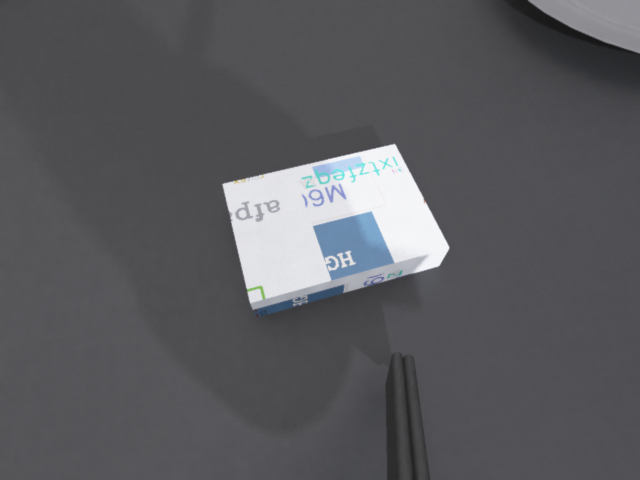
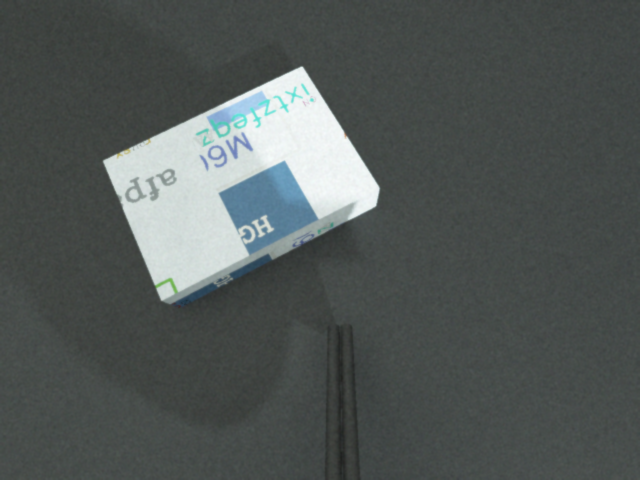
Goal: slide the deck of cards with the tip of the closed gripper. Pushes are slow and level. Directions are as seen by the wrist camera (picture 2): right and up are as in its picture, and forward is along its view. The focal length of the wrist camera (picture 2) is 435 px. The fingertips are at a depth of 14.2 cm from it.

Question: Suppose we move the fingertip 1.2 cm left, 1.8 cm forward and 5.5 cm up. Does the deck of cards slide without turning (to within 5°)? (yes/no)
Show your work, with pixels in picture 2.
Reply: The push goes from (340, 340) to (304, 180).
In picture 2, it goes mostly up.
The center of mass is at (242, 183).
The push's line passes right of the center of mass.
Pushing up, right of the center of mass, turns it counterclockwise.
Answer: no

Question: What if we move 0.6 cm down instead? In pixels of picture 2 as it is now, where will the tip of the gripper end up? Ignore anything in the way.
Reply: (340, 357)

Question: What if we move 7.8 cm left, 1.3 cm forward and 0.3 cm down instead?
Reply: (120, 339)
